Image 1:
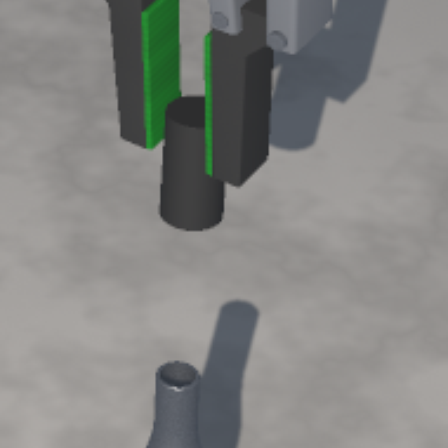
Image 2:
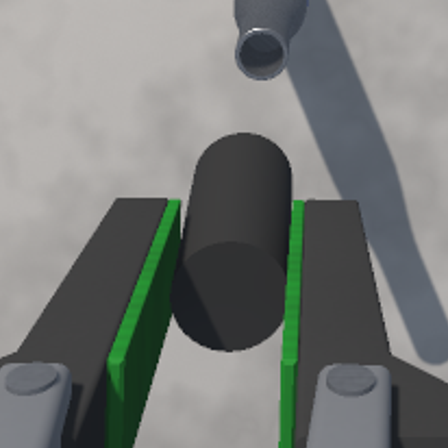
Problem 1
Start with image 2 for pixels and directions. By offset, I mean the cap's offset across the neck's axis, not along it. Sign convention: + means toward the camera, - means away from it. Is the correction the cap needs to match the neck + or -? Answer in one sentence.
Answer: The correction is +.
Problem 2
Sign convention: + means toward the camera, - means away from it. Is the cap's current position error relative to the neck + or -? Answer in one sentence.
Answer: The error is -.
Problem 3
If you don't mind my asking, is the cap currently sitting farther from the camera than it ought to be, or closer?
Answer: farther
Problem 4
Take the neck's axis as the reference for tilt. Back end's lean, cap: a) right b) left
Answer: a
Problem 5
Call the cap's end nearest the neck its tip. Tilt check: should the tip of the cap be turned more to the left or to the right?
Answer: right
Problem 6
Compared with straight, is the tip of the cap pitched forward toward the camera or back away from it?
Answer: The tip is pitched forward toward the camera.
